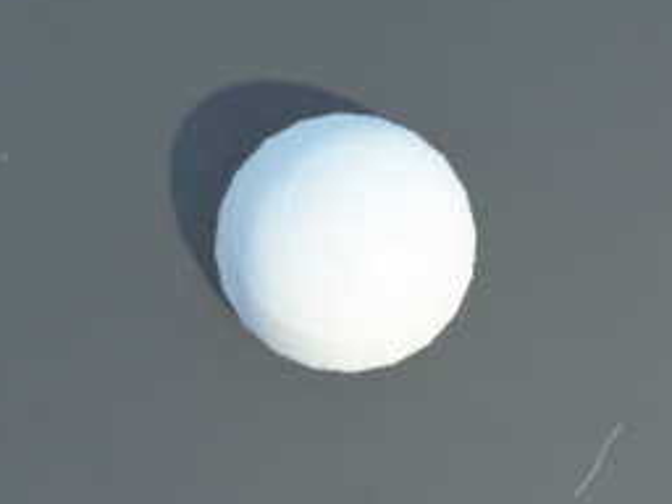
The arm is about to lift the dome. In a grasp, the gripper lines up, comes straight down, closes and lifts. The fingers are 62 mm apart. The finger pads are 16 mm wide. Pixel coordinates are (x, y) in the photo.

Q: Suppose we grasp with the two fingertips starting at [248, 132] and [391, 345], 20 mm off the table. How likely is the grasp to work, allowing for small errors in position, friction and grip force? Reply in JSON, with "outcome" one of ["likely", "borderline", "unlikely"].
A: {"outcome": "unlikely"}
